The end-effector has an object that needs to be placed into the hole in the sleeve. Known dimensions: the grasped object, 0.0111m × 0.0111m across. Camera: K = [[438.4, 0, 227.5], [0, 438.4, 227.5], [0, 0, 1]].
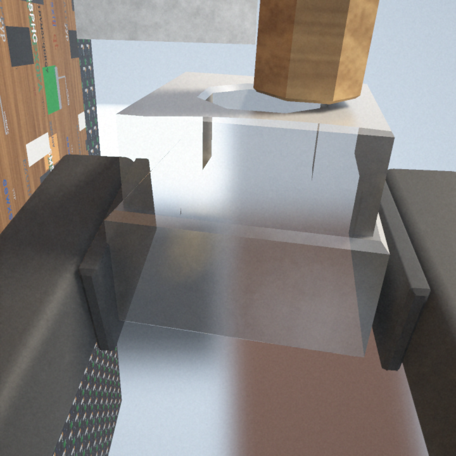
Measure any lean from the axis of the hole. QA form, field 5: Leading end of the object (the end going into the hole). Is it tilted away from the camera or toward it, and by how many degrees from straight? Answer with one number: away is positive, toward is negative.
2.0°
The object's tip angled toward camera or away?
away
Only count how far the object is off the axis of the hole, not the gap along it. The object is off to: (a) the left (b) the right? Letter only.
b
